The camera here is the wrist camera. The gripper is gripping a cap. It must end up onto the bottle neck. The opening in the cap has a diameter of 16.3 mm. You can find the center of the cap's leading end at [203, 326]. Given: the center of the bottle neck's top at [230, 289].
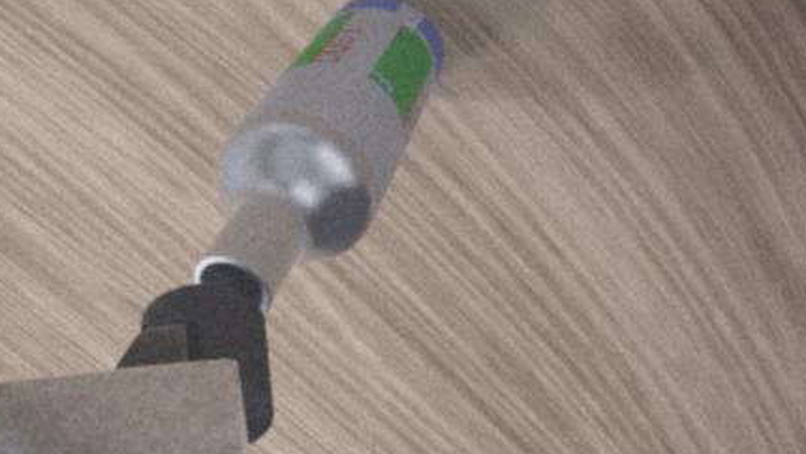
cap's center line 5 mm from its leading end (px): [203, 349]
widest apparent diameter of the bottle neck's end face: 85 px
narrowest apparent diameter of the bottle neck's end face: 55 px
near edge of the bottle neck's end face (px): [246, 264]
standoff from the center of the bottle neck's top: 10.8 mm
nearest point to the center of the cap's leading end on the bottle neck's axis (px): [204, 331]
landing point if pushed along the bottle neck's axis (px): [230, 284]

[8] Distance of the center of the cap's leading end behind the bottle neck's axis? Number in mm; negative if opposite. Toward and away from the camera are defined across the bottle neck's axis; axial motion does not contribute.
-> -1.0

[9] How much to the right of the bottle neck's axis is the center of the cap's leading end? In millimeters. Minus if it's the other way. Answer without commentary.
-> -0.6

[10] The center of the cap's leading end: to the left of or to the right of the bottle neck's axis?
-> left

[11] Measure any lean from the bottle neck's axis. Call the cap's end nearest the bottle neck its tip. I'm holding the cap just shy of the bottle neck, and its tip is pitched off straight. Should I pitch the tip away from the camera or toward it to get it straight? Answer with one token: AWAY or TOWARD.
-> TOWARD

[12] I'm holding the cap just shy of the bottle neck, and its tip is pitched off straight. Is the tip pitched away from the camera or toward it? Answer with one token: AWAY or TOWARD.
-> AWAY
